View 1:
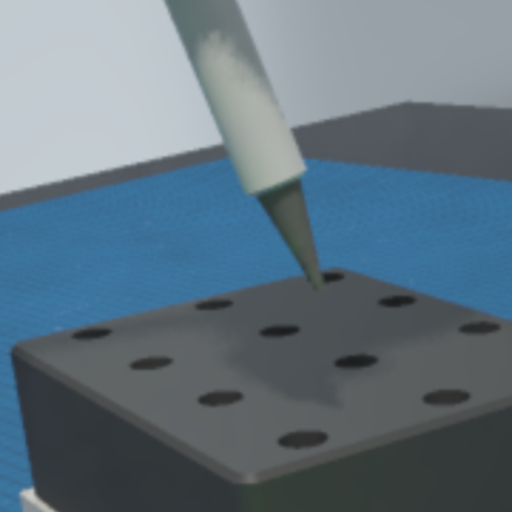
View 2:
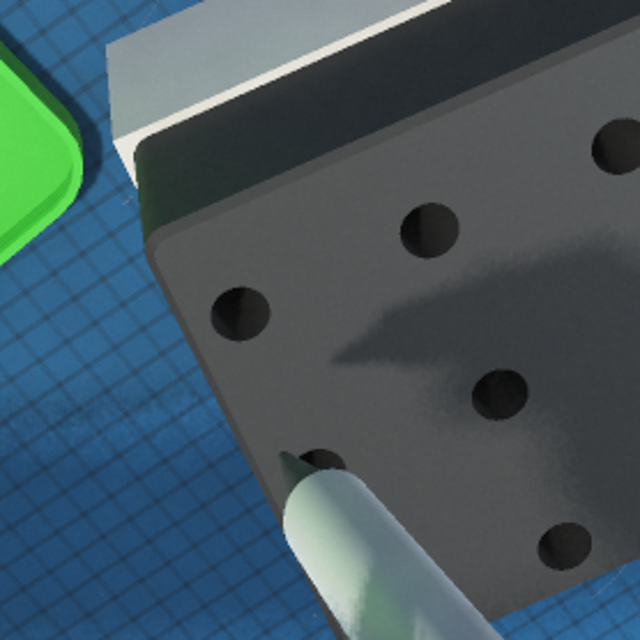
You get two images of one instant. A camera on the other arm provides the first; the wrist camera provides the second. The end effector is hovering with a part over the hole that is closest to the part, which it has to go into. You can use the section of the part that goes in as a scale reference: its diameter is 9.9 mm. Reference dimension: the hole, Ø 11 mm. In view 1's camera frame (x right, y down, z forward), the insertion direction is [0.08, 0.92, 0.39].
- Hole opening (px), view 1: (302, 439)
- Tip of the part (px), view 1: (320, 289)
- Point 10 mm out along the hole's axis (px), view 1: (298, 395)
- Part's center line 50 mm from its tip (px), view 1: (223, 56)
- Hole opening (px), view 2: (240, 314)
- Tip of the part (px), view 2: (283, 457)
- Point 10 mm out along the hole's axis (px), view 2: (248, 344)
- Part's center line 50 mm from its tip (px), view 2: (398, 608)
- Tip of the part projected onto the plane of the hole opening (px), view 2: (254, 347)
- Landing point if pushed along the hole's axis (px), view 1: (332, 431)
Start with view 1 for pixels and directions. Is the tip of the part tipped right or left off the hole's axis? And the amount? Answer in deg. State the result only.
Right, 17°
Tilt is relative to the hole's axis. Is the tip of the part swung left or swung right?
It's swung right.
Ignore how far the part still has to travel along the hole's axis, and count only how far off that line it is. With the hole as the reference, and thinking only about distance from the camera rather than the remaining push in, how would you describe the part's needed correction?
Closer to the camera
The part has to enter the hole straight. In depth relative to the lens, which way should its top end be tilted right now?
Toward the lens
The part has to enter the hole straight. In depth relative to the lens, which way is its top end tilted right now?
Away from the lens
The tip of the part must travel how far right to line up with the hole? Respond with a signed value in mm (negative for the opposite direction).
-6.6
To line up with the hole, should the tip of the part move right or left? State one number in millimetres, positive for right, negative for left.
-6.6
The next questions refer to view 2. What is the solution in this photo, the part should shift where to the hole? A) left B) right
A
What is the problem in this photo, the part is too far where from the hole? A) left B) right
B
